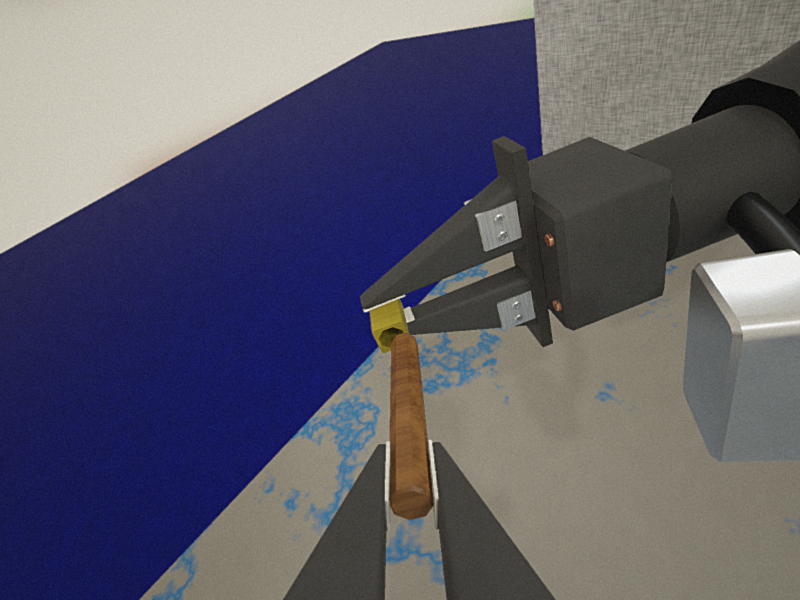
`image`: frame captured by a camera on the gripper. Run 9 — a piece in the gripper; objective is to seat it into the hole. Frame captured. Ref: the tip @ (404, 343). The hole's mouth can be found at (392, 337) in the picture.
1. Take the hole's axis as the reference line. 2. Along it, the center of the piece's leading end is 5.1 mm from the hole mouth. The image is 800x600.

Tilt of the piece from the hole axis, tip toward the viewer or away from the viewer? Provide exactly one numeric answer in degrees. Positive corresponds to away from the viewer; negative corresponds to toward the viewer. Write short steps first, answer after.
Tip at (404, 343)
50 mm back along its center line: (408, 424)
If it were straight, that would be at (427, 450)
The difference has a component of 24.8 px toward the viewer
At about 2.03 px/mm, that's 24.8 / 2.03 = 12.2 mm
Its rear end leans asin(12.2 / 50) = 14° that way, so its tip points away from the viewer
Answer: 14
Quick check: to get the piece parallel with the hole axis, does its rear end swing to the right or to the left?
Right
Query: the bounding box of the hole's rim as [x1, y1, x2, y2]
[379, 327, 405, 347]
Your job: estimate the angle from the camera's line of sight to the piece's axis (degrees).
28 degrees
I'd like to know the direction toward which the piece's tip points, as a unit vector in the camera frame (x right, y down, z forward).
[-0.01, -0.38, 0.93]
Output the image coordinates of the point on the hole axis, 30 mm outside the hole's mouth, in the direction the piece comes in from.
(401, 392)
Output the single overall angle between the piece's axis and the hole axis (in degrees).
15 degrees
